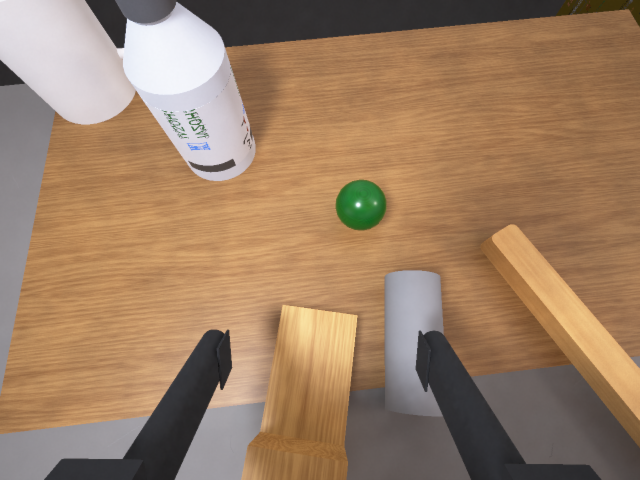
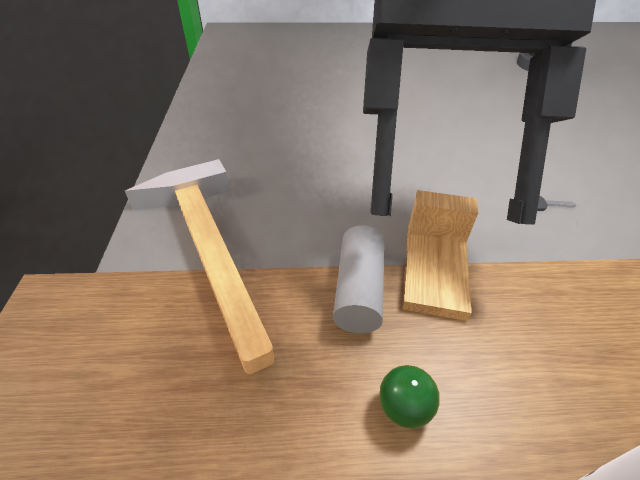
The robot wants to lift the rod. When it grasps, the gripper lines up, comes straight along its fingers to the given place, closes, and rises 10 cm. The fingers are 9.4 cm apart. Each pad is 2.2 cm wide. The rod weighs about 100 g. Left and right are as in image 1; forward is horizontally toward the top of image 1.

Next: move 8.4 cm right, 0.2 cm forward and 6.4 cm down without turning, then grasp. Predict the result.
It's held firmly, and lifts cleanly.

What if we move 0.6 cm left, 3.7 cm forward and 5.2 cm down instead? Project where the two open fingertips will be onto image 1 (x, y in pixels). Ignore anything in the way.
(247, 294) and (383, 295)

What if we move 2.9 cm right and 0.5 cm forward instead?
(288, 339) and (473, 340)

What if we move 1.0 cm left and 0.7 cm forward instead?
(212, 333) and (395, 334)

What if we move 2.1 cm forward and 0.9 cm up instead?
(230, 304) and (417, 305)

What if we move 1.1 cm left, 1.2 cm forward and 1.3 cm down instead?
(218, 326) and (388, 327)

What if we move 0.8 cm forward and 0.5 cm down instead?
(234, 332) and (412, 333)
